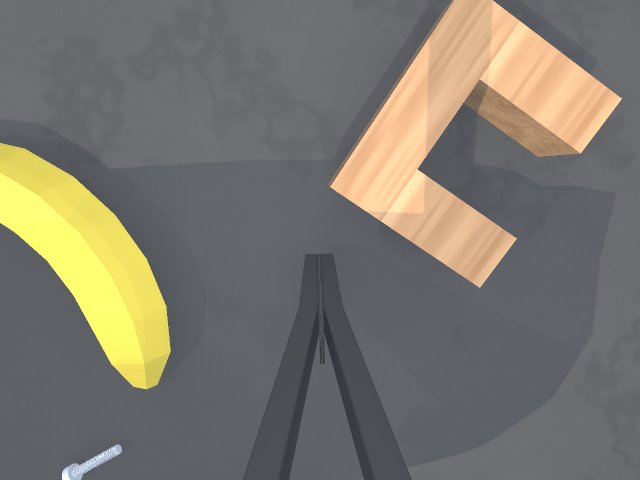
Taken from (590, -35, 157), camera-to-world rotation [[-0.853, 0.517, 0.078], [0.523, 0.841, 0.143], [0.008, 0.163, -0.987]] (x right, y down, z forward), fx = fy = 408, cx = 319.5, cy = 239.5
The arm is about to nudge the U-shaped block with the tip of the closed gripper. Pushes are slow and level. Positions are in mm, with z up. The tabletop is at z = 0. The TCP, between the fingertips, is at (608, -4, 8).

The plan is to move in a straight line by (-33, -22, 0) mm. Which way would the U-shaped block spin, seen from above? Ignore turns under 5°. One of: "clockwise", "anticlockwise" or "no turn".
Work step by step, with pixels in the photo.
The push goes from (319, 268) to (365, 170).
In the photo, it goes mostly up.
The center of mass is at (449, 139). Projected to the push's height, it's at (445, 140).
The push's line passes left of the center of mass.
Pushing up, left of the center of mass, turns it clockwise.
Answer: clockwise
